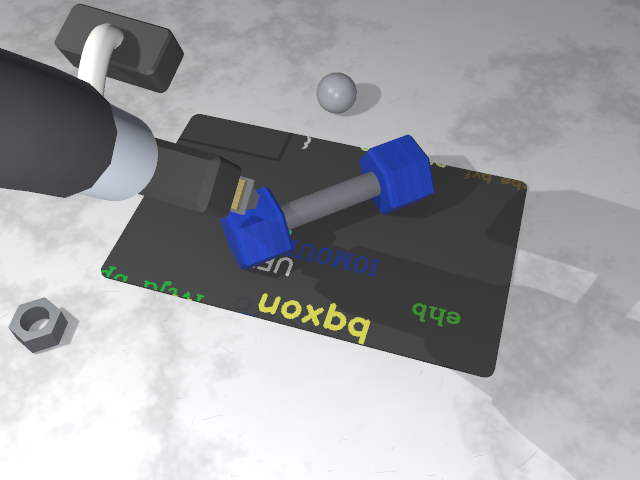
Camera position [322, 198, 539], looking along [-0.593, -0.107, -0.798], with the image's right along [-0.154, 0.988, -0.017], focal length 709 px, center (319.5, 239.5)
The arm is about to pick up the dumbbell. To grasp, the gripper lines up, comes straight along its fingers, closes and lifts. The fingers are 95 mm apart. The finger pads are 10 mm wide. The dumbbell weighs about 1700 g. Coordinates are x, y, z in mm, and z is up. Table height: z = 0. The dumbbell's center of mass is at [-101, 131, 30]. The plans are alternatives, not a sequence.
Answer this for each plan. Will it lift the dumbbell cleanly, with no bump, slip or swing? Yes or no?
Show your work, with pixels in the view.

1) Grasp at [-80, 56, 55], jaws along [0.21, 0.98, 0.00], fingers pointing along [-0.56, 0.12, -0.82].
Open fingertips: [195, 179] and [291, 206]
Their height above the table: 55 mm
Way in: clear.
The fingers overlap it by 10 mm from their tips.
They meet a corner or a slope.
That's too steep for friction to hold.
Answer: No

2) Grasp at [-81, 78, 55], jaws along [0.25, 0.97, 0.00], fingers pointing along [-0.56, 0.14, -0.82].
Open fingertips: [219, 179] and [314, 210]
Their height above the table: 55 mm
Way in: clear.
The fingers overlap it by 10 mm from their tips.
They meet a corner or a slope.
That's too steep for friction to hold.
Answer: No
